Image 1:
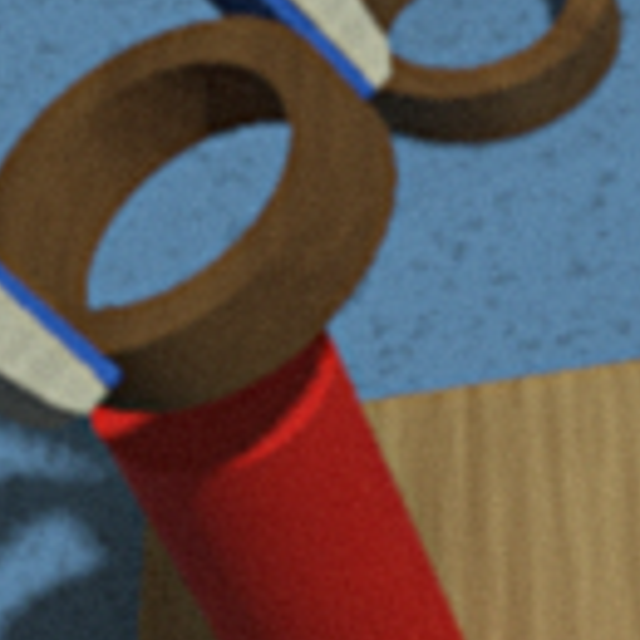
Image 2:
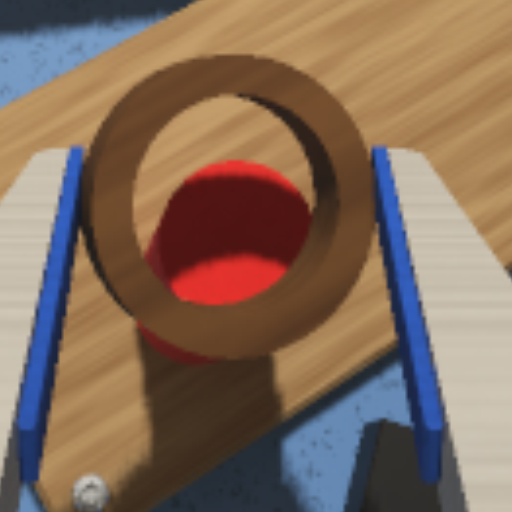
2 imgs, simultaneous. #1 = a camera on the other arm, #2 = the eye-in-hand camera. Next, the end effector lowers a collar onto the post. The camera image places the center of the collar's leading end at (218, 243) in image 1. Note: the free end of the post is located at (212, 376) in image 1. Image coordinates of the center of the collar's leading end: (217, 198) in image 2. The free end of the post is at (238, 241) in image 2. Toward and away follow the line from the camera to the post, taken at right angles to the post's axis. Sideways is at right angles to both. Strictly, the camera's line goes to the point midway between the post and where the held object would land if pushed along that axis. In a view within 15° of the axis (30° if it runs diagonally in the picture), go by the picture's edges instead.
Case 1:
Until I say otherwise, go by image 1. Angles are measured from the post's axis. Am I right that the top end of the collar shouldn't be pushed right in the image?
No
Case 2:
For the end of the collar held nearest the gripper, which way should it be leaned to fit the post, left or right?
right
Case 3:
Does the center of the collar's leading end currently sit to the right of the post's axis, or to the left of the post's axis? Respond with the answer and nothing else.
right
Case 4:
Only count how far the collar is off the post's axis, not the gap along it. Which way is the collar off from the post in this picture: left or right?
right
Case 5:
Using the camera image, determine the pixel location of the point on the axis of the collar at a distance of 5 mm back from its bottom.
(176, 202)
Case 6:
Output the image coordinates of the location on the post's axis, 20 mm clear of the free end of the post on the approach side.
(124, 201)
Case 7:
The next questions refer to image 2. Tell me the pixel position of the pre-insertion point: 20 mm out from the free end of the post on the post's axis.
(266, 205)
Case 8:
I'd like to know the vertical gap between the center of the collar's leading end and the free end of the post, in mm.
12.0 mm
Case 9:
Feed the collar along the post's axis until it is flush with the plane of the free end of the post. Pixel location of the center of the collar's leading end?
(204, 220)
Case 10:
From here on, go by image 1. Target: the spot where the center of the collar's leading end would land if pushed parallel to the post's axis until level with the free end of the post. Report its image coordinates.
(266, 345)
